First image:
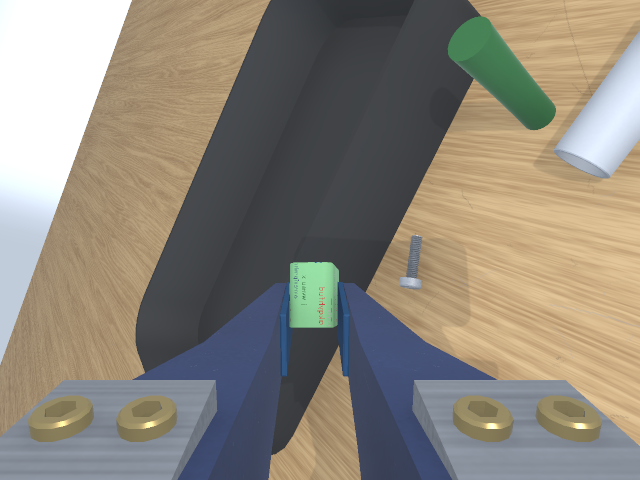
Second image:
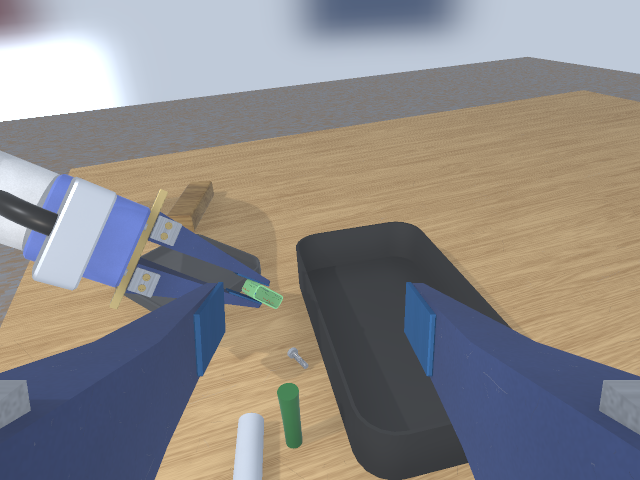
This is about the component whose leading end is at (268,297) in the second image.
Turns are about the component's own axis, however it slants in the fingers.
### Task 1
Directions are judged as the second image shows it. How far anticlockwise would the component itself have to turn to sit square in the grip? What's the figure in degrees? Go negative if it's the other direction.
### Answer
7
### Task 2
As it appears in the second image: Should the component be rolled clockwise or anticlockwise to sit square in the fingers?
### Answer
Anticlockwise
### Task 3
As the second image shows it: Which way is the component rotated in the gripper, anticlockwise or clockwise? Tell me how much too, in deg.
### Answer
Clockwise, 7 degrees
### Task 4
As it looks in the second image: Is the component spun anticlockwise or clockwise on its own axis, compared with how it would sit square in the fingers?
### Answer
Clockwise
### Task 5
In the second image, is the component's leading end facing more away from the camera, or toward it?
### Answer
Toward
